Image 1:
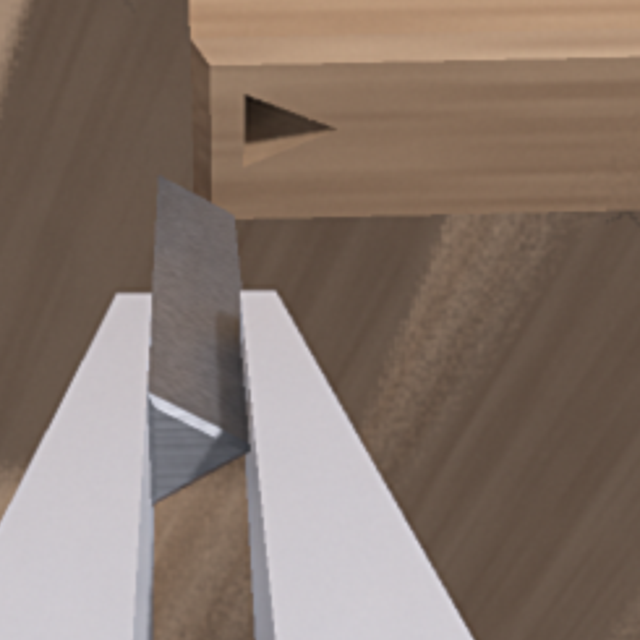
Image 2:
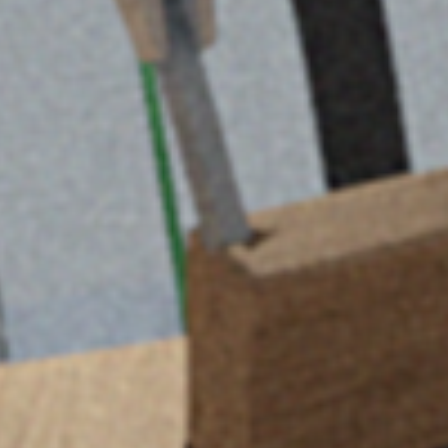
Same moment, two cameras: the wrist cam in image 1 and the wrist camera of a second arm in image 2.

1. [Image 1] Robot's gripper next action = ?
Swing the held part's rear end 35° away from the viewer, pivoting on its leading end. Shift the held part 9.6 mm to the right and 8.0 mm toward the viewer. Then guide it straight in.
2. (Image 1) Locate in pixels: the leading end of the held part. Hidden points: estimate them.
(184, 214)
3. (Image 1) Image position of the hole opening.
(275, 130)
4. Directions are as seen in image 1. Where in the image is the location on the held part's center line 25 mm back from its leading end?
(184, 293)
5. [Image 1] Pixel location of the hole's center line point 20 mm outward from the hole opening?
(284, 290)
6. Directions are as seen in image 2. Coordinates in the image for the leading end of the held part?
(228, 246)
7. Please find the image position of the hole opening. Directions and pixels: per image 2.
(251, 236)
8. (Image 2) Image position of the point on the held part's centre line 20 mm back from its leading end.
(199, 140)
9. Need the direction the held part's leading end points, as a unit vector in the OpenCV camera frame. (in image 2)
[0.25, 0.96, -0.13]
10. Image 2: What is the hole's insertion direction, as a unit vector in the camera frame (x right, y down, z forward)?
[0.05, 0.90, 0.43]
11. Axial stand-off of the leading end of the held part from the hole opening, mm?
3.9 mm
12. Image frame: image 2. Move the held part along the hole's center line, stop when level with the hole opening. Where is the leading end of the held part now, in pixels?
(228, 265)
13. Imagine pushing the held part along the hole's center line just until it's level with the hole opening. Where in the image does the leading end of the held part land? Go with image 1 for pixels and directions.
(184, 185)
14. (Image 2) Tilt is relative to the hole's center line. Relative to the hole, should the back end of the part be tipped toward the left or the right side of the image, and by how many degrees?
Toward the right side, 16 degrees
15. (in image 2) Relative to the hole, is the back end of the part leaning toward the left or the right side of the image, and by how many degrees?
Toward the left side, 16 degrees
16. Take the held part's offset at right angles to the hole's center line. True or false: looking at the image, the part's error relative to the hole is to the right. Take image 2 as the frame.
False
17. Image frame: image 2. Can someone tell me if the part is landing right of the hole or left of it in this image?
It's landing left of it.
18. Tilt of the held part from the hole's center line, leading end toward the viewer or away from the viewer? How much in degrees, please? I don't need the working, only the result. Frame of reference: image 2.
31° toward
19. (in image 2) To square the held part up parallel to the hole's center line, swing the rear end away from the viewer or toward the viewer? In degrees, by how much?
31° toward
